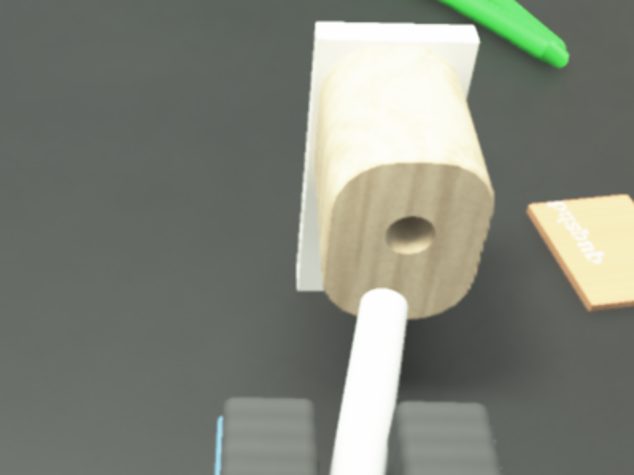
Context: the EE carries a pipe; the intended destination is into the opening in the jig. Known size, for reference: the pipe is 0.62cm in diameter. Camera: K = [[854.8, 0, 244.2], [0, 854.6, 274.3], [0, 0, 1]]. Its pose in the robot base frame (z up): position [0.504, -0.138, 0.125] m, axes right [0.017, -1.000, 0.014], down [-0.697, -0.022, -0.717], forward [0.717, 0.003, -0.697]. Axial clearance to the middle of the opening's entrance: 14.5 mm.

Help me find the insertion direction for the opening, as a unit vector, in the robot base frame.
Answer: [1.00, 0.00, 0.00]

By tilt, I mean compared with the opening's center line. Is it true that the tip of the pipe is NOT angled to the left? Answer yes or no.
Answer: yes

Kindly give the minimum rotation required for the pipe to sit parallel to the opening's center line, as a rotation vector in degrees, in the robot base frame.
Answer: [0, 0, 12]
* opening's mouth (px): (410, 235)
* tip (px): (384, 306)
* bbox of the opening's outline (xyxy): [384, 216, 435, 253]
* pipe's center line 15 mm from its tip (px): (370, 393)
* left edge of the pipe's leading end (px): (361, 306)
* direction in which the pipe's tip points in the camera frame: [0.22, -0.68, 0.70]
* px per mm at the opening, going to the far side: 5.0
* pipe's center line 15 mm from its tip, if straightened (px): (396, 395)
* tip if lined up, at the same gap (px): (422, 306)
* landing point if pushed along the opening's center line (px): (374, 235)
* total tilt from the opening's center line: 11.8 degrees
